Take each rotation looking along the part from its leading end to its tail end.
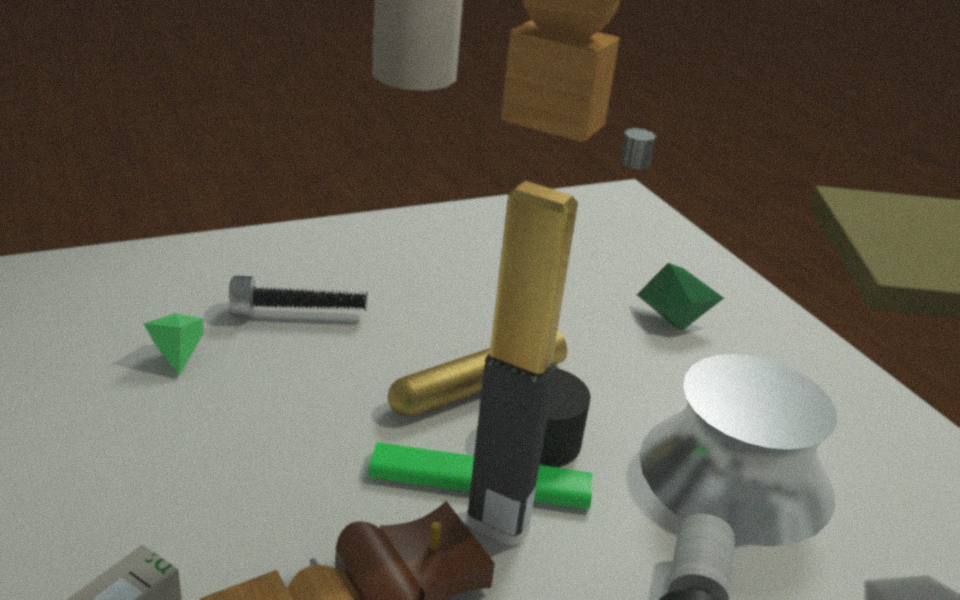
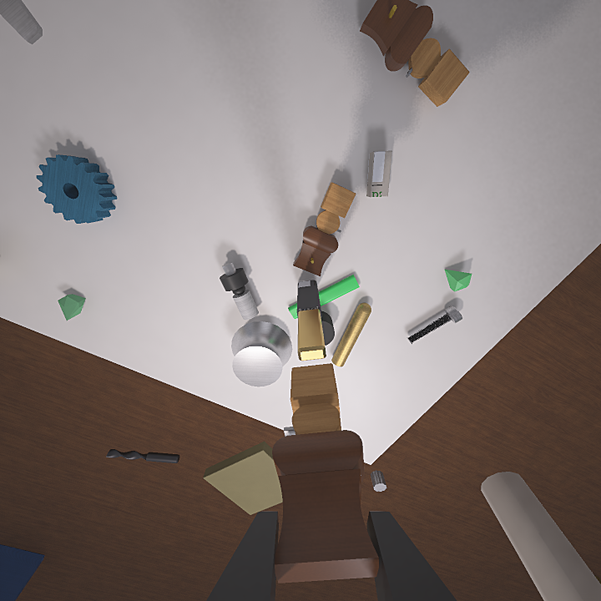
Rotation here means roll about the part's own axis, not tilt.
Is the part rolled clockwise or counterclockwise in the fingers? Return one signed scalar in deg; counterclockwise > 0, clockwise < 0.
-8
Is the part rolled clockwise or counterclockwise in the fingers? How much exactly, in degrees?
8° clockwise
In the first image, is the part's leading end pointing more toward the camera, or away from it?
away
